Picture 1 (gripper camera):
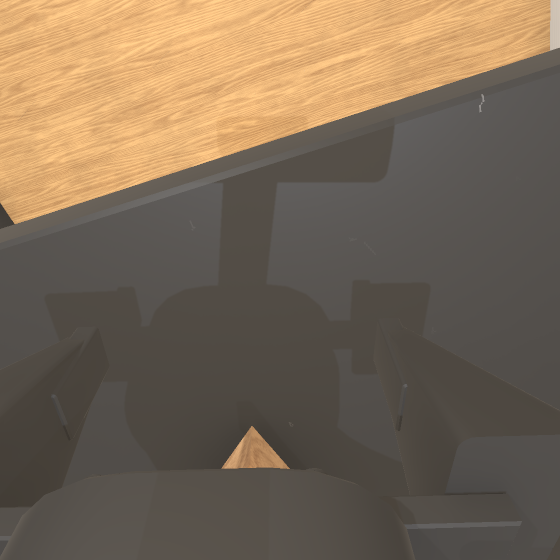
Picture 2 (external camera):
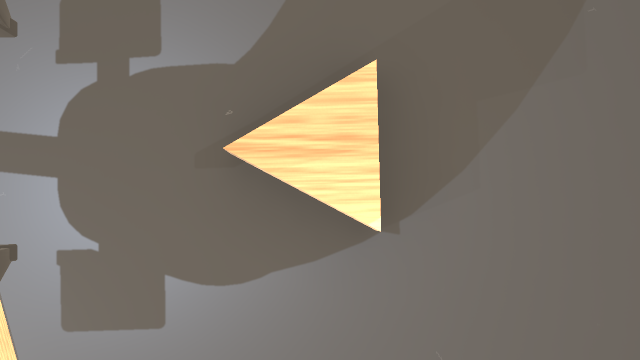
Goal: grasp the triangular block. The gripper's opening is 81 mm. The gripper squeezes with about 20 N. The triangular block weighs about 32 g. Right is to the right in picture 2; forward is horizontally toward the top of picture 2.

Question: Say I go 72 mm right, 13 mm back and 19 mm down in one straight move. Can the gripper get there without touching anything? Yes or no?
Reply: Yes
